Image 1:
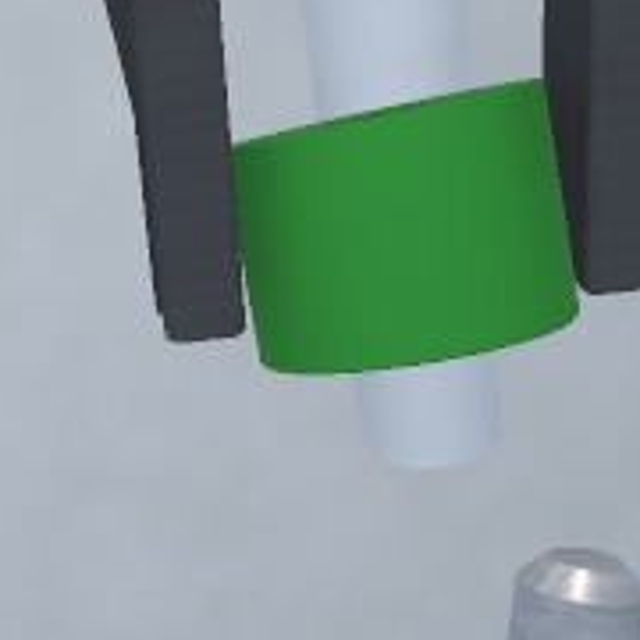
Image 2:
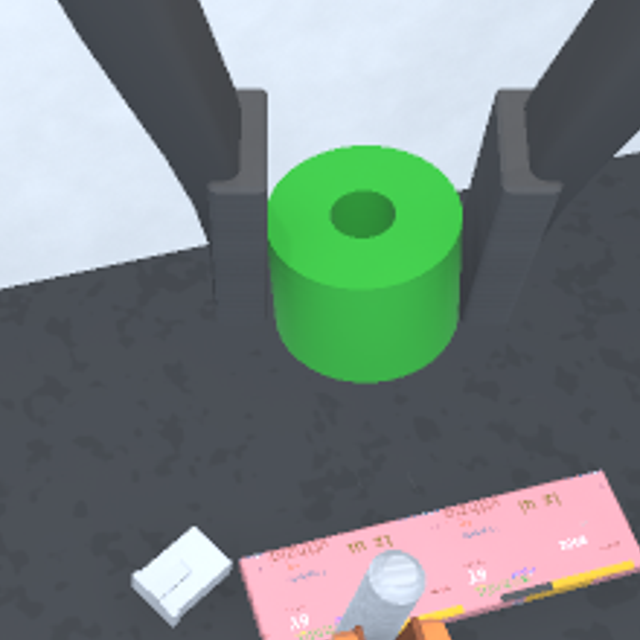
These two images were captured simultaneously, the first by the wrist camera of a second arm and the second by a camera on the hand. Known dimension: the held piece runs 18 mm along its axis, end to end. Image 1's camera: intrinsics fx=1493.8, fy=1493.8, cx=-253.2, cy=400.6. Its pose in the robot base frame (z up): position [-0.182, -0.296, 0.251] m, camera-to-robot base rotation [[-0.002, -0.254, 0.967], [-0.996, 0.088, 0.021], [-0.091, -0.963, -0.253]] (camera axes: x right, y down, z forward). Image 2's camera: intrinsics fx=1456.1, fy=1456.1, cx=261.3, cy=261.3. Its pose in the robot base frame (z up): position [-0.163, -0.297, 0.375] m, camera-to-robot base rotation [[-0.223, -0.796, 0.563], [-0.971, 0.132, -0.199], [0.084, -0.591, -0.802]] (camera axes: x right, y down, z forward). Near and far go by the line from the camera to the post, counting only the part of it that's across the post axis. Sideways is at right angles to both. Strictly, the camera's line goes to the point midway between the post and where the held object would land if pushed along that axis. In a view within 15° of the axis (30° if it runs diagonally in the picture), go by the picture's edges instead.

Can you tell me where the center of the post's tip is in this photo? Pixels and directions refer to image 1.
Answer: [585, 558]

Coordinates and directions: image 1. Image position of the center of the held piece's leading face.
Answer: [414, 338]

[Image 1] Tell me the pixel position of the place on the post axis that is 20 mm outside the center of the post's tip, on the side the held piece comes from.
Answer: [636, 228]

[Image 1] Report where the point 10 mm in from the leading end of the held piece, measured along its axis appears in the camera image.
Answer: [393, 217]

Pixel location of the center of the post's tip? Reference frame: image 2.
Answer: [400, 571]

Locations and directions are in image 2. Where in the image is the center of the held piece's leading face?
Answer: [366, 310]

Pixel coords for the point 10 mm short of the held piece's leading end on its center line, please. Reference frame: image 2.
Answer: [364, 259]

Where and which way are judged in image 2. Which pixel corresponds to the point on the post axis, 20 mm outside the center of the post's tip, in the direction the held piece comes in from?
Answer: [445, 491]

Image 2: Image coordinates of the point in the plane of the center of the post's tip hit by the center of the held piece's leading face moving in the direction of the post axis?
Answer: [355, 336]

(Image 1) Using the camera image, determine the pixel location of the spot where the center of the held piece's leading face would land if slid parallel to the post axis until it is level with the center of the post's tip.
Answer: [405, 412]

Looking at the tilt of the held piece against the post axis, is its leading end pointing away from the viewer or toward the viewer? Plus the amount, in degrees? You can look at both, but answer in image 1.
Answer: 0.2° toward

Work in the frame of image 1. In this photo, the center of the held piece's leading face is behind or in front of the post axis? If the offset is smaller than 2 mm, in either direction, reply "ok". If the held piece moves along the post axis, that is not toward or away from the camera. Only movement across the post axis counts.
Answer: behind

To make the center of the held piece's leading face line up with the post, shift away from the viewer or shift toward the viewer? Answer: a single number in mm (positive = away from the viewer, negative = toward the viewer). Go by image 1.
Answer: -32

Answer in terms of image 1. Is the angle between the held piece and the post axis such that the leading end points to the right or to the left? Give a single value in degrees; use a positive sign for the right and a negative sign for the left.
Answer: +14.9

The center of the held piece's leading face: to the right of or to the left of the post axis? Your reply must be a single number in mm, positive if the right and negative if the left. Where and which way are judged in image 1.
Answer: -12

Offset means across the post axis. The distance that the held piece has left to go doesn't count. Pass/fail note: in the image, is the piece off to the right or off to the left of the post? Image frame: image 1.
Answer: Off to the left

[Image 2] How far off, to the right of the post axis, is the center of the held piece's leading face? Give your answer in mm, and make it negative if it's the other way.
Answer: -18
